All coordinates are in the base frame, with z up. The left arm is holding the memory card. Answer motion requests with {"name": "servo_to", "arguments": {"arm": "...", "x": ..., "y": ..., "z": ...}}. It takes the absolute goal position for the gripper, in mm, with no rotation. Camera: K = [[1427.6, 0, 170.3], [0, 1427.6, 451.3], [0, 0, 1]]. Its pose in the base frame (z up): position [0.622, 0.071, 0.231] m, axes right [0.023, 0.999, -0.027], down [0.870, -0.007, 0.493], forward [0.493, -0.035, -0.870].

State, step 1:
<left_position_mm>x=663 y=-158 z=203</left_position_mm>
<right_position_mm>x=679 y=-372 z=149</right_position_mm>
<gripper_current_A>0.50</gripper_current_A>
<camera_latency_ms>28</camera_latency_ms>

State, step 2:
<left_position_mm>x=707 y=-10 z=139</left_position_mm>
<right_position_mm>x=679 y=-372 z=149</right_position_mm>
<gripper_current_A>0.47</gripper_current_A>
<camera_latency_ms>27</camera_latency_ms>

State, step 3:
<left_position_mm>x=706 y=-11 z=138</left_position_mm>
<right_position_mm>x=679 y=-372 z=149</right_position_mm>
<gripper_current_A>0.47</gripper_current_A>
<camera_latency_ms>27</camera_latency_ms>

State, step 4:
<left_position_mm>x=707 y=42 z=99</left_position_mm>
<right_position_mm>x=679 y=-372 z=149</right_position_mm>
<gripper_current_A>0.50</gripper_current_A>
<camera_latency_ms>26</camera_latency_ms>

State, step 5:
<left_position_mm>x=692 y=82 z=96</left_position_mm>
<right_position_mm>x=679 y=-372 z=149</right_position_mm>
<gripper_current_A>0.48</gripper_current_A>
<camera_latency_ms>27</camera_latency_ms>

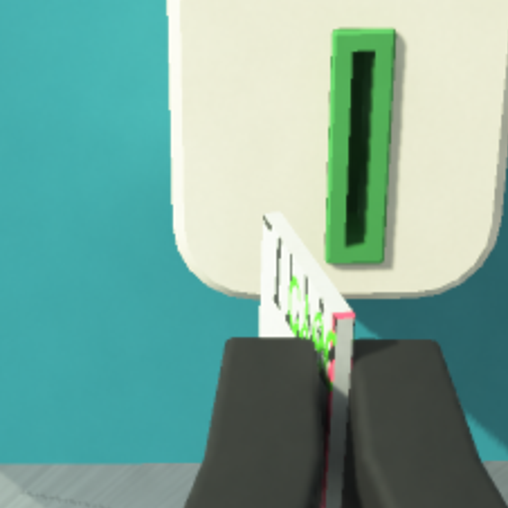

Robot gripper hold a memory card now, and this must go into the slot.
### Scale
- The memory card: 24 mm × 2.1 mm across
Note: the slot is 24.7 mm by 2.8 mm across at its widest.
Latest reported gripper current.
0.48 A
